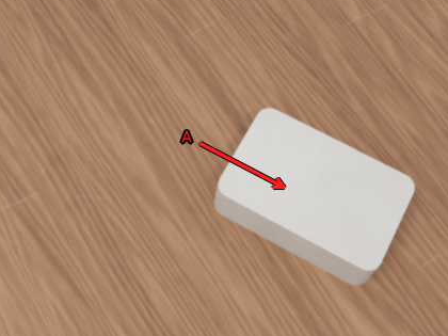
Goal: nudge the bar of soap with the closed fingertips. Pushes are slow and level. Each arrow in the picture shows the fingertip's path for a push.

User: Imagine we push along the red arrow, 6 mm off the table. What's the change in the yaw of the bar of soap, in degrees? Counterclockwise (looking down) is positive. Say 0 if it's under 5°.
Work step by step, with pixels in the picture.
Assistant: The push goes from [200, 143] to [283, 186].
In the picture, it goes mostly right.
The center of mass is at [311, 195]. Projected to the push's height, it's at [309, 199].
The push's line passes through the center of mass.
Pushing right, through the center of mass, slides it with almost no turn.
Answer: 0
